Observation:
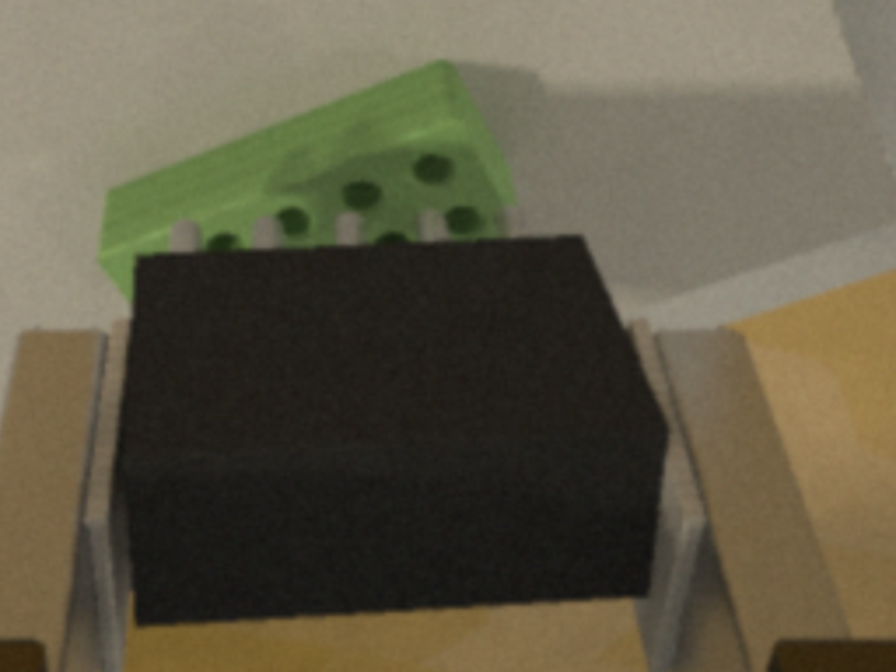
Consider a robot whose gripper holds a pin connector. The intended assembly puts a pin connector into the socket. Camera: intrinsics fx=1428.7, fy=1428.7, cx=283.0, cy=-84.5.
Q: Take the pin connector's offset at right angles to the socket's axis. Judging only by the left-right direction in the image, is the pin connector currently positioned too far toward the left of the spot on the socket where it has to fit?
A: No

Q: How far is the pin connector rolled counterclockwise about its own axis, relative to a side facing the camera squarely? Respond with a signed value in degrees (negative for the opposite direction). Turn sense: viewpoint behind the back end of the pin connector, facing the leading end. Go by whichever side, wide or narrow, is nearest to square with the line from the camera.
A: -9

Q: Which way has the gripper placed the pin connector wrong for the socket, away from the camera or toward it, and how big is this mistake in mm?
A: Toward the camera, 6.5 mm.

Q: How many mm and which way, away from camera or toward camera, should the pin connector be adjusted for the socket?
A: 6.5 mm away from the camera.

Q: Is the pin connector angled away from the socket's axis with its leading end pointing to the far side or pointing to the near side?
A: Far side

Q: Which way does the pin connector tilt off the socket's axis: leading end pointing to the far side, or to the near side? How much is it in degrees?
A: Far side, 10°

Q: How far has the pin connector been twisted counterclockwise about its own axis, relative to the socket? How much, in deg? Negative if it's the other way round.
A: -27

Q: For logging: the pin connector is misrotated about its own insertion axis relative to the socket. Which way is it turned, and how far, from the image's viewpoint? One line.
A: clockwise 27 degrees

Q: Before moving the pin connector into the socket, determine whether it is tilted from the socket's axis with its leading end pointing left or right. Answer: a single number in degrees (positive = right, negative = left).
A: -4

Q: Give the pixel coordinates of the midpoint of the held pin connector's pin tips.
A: (348, 260)

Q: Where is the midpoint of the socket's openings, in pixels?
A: (309, 249)

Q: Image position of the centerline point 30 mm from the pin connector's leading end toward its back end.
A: (388, 481)

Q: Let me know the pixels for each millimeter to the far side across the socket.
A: 6.8

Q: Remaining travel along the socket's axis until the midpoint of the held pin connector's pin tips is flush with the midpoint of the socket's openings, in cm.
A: 0.82 cm

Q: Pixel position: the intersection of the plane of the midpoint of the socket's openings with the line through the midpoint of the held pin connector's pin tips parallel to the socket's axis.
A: (344, 202)

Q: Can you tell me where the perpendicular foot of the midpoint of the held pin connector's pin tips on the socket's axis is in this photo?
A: (311, 307)
